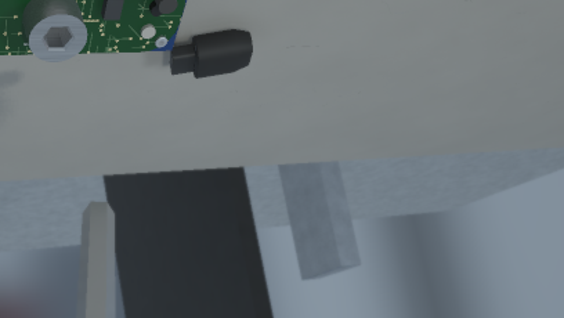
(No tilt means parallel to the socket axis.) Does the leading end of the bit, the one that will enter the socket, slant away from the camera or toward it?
away
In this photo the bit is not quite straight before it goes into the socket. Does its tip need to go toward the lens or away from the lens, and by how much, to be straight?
Toward the lens, 23°
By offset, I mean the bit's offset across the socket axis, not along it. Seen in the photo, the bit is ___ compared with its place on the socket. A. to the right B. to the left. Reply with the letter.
B
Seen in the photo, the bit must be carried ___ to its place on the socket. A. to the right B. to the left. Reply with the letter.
A
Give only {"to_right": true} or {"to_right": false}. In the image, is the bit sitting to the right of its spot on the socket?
{"to_right": false}
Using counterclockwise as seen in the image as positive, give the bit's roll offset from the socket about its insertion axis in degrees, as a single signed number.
6
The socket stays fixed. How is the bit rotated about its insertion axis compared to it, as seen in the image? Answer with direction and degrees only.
counterclockwise 6 degrees
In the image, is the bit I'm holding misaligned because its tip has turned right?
Yes
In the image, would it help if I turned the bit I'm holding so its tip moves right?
No
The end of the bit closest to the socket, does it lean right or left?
It leans right.
